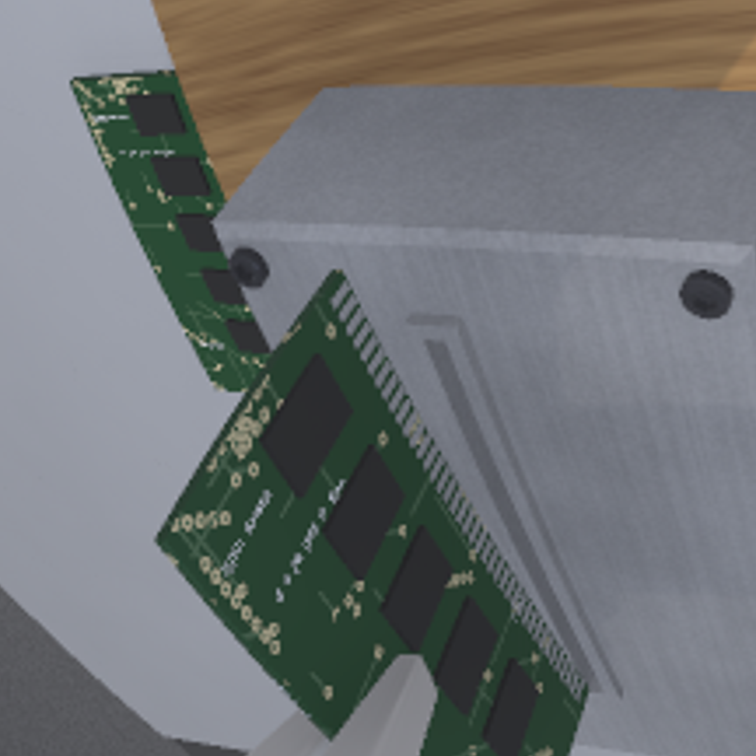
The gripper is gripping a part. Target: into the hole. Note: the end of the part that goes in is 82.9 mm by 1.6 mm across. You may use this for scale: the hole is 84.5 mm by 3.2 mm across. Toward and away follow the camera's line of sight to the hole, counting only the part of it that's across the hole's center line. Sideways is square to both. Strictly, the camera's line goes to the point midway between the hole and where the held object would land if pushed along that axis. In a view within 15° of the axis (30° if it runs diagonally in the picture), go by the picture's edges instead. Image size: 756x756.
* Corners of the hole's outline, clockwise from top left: (424, 342), (446, 344), (604, 692), (588, 690)

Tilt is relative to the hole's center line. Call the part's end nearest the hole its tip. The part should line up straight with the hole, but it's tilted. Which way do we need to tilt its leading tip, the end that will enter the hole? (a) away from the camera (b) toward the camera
b

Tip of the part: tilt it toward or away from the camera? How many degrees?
Toward, 2°
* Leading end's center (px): (474, 515)

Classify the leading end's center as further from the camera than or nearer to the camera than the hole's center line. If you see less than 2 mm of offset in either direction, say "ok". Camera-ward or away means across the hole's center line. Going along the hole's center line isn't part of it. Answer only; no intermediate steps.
Nearer

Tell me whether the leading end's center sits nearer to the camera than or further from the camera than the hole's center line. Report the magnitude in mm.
13.9 mm nearer
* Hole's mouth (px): (525, 550)
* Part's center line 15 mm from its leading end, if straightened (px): (435, 609)
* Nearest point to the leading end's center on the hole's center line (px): (511, 586)

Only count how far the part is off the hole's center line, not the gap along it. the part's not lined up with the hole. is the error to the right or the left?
to the left

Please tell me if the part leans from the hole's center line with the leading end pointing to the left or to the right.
Right
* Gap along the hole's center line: 6.5 mm

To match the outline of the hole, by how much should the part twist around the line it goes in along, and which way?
Clockwise, 8°.

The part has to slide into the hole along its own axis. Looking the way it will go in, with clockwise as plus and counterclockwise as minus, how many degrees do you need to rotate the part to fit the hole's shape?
+8°
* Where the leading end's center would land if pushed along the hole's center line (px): (490, 478)
